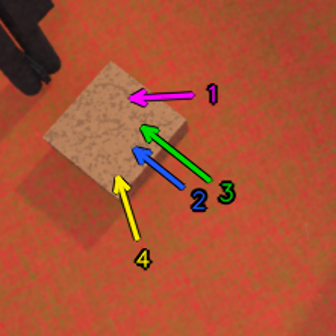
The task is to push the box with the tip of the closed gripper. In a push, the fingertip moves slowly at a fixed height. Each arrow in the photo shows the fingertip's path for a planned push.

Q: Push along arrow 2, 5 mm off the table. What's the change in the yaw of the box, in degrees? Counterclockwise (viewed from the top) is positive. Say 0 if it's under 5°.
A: 0
